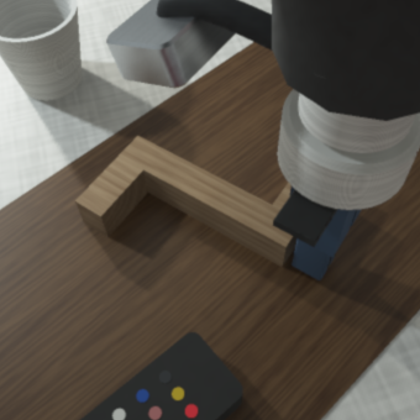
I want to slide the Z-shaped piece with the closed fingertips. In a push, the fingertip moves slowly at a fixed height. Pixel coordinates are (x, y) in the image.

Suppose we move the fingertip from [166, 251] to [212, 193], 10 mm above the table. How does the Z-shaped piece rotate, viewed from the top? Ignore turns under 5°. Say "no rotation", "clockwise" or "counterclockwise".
no rotation
